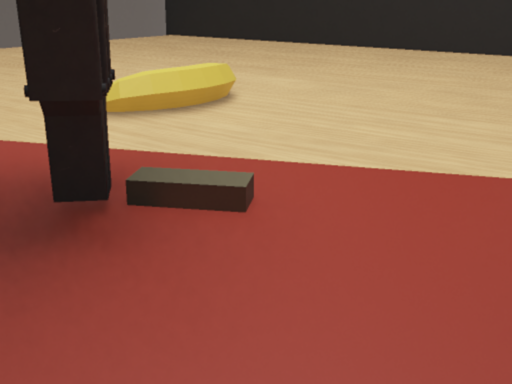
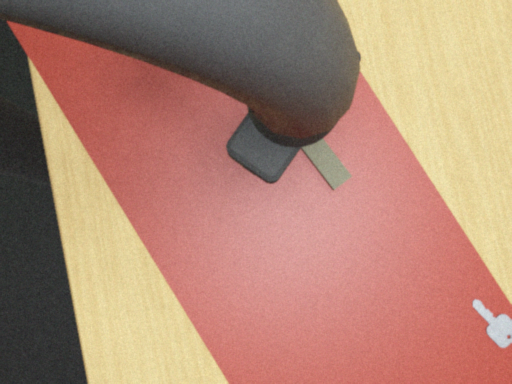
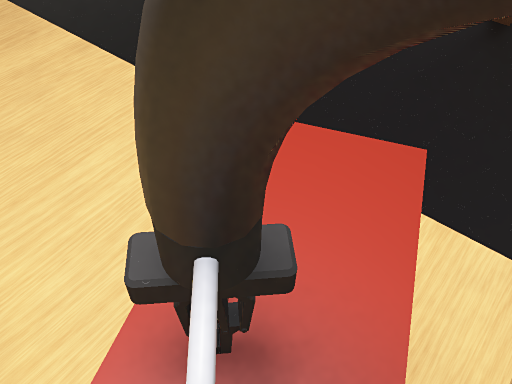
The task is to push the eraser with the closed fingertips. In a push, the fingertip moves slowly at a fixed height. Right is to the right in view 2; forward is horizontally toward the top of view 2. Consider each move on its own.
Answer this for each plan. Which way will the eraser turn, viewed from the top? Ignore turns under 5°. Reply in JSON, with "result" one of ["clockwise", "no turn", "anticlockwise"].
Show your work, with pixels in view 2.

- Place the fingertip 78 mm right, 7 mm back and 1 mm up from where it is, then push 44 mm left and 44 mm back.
Center of mass: (325, 161)
Path: (370, 140) to (322, 188)
Looking along the push, its line passes 16 mm left of the center of mass.
Pushing on the left turns it clockwise.
Answer: {"result": "clockwise"}

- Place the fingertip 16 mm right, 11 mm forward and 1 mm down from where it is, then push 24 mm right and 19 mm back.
Center of mass: (325, 161)
Path: (302, 121) to (328, 142)
Looking along the push, its line passes 15 mm left of the center of mass.
Pushing on the left turns it clockwise.
Answer: {"result": "clockwise"}

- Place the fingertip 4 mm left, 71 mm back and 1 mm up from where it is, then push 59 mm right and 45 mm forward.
Center of mass: (325, 161)
Path: (281, 210) to (346, 161)
Looking along the push, its line passes 12 mm right of the center of mass.
Pushing on the right turns it counterclockwise.
Answer: {"result": "anticlockwise"}

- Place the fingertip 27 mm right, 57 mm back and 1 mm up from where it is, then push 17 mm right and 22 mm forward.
Center of mass: (325, 161)
Path: (314, 195) to (333, 170)
Looking along the push, its line passes 11 mm right of the center of mass.
Pushing on the right turns it counterclockwise.
Answer: {"result": "anticlockwise"}

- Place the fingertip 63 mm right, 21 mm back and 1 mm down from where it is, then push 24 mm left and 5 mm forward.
Center of mass: (325, 161)
Path: (354, 156) to (327, 150)
Looking along the push, its line passes 10 mm right of the center of mass.
Pushing on the right turns it counterclockwise.
Answer: {"result": "anticlockwise"}
